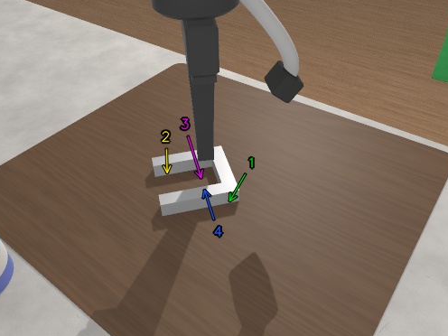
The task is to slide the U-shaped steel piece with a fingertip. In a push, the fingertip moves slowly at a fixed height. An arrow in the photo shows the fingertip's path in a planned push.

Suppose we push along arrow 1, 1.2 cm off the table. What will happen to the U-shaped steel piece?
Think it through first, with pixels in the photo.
The push goes from [245, 174] to [229, 200].
In the photo, it goes mostly down.
The center of mass is at [200, 177].
The push's line passes right of the center of mass.
Pushing down, right of the center of mass, turns it clockwise.
Answer: It slides, and turns clockwise by about 20° (seen from above).
